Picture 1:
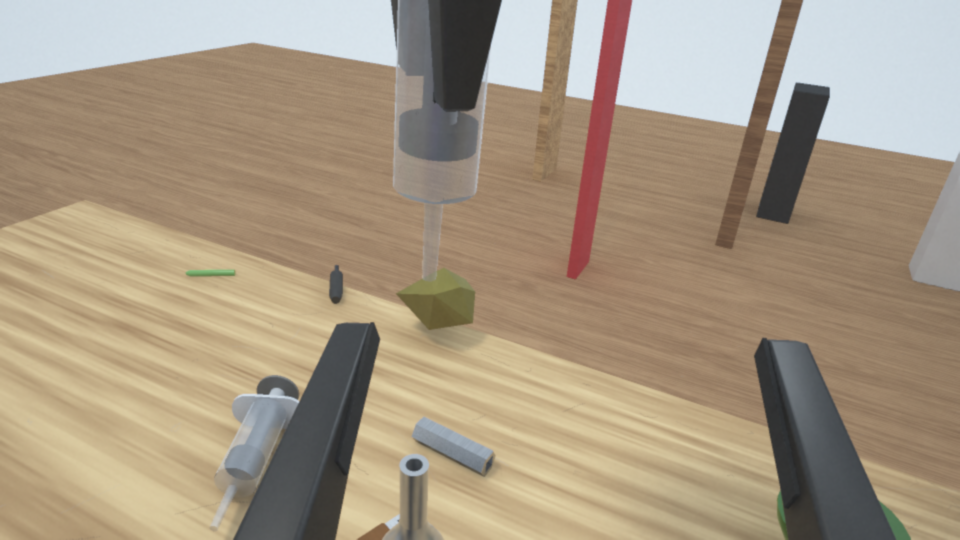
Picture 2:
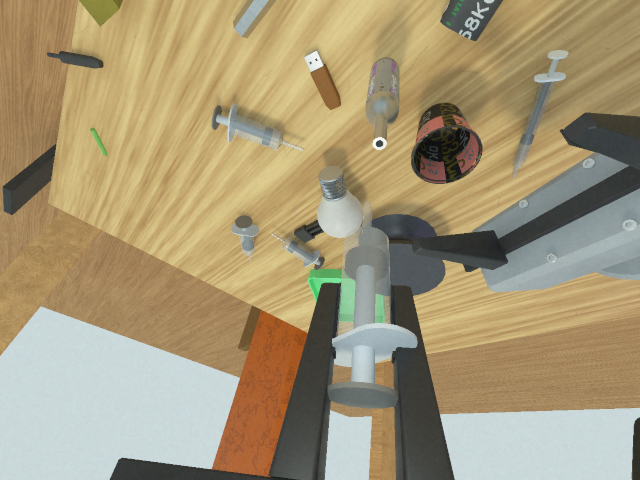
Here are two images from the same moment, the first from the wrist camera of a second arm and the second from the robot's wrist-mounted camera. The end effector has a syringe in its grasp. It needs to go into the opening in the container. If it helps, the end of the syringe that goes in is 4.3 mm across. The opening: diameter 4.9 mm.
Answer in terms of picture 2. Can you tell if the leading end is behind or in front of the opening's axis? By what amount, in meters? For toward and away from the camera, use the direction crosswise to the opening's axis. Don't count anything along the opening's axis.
in front, 0.0039 m
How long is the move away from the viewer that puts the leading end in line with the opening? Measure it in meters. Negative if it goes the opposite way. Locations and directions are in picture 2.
+0.0039
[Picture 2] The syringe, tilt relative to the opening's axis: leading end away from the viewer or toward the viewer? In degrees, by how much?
away, 1.1 degrees
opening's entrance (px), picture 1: [414, 464]
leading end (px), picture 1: [429, 277]
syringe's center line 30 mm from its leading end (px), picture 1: [436, 162]
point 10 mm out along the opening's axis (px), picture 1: [414, 438]
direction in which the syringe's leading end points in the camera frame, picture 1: [-0.09, 0.86, 0.51]
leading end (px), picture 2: [367, 204]
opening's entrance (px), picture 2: [379, 143]
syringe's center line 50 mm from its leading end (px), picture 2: [365, 292]
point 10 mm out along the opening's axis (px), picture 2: [378, 153]
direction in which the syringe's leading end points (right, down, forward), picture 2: [0.11, -0.77, 0.63]
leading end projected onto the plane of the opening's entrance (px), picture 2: [373, 137]
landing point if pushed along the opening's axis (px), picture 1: [424, 452]
